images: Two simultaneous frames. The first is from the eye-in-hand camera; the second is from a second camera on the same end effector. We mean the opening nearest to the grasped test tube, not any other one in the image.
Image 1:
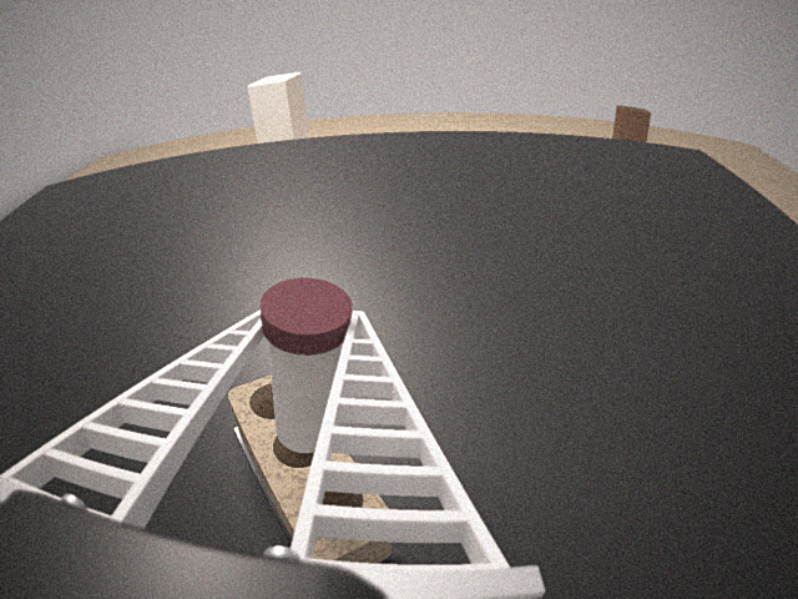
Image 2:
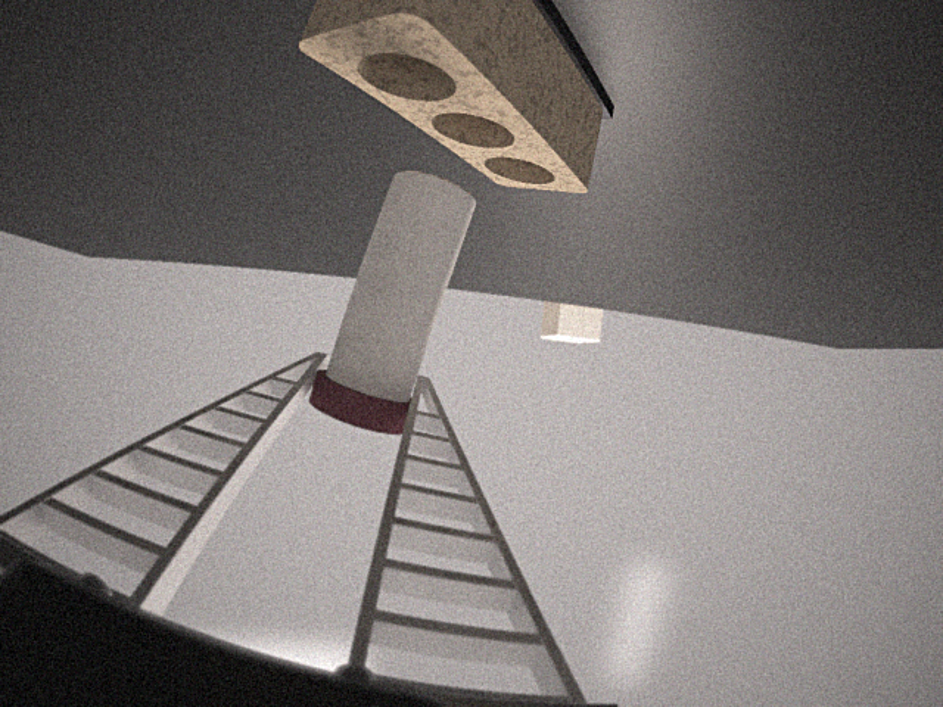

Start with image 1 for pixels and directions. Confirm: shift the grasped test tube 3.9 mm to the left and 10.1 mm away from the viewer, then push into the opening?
No. Tilt the grasped test tube's tail end 4.7° to the left and 3.7° away from the viewer, pivoting on its leading end. Then make that move, and slide it straight in.

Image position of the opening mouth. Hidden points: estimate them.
(299, 445)

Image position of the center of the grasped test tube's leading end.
(304, 430)

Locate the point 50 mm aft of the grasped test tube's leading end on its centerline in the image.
(305, 356)

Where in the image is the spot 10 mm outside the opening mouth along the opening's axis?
(297, 434)

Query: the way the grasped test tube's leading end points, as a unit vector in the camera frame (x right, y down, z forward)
[-0.16, 0.80, 0.58]

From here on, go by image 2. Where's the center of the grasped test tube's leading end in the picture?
(436, 187)

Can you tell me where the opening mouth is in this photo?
(472, 131)

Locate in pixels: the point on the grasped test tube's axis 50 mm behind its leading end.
(383, 336)

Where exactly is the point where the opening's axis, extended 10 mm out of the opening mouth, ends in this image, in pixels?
(466, 157)

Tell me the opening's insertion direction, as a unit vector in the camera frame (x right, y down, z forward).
[0.23, -0.97, -0.07]

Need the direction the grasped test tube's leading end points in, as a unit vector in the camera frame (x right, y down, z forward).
[0.32, -0.95, -0.02]

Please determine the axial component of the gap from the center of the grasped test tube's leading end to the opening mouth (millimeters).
25.0 mm

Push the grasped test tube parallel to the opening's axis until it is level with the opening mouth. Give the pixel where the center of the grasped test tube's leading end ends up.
(454, 118)

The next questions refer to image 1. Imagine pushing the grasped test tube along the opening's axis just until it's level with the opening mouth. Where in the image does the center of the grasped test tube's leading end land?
(309, 459)

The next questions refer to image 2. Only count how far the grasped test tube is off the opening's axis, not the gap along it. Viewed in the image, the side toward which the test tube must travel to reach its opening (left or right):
Right

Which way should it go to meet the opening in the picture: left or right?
Right
